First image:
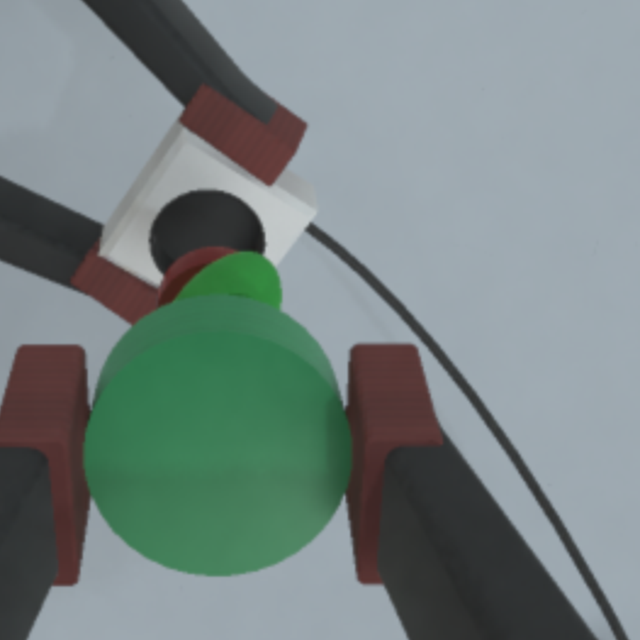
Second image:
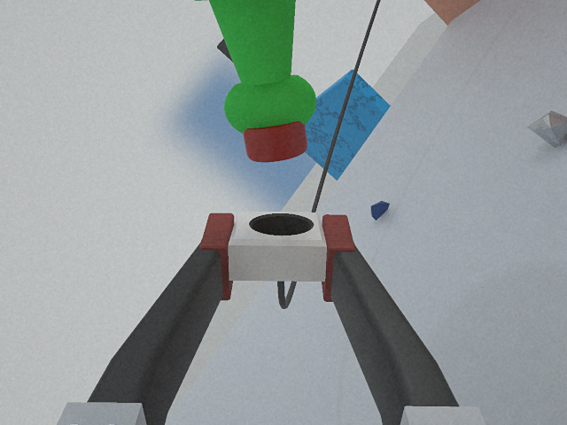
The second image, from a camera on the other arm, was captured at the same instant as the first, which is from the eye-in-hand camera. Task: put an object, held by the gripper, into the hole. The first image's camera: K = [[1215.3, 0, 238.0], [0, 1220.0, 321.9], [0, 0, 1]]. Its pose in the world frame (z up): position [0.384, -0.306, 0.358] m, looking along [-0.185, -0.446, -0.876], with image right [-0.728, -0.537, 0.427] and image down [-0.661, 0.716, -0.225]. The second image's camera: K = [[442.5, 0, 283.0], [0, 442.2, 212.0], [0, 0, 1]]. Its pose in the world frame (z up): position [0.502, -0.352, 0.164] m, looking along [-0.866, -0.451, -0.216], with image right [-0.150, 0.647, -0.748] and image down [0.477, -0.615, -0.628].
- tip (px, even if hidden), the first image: (215, 301)
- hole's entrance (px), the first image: (207, 243)
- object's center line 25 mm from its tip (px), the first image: (216, 344)
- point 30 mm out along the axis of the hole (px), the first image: (205, 309)
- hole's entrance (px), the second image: (281, 223)
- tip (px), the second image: (277, 152)
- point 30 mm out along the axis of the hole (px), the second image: (282, 149)
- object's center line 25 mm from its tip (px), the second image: (267, 86)
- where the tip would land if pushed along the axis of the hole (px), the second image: (276, 222)
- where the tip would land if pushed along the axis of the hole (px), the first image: (215, 239)
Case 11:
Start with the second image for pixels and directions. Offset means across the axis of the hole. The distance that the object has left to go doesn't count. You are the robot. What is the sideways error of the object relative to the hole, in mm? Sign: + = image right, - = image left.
-2 mm
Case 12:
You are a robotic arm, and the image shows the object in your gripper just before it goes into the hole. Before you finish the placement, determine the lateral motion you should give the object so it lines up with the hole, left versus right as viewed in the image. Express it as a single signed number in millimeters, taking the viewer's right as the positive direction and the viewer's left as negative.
+2 mm
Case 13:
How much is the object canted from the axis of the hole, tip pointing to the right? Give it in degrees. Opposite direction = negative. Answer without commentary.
9
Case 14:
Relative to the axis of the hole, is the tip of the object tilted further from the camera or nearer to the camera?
further
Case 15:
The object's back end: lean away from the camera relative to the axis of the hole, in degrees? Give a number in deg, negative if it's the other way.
-5
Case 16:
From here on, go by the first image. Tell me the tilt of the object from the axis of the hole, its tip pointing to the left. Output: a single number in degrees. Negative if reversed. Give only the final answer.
1
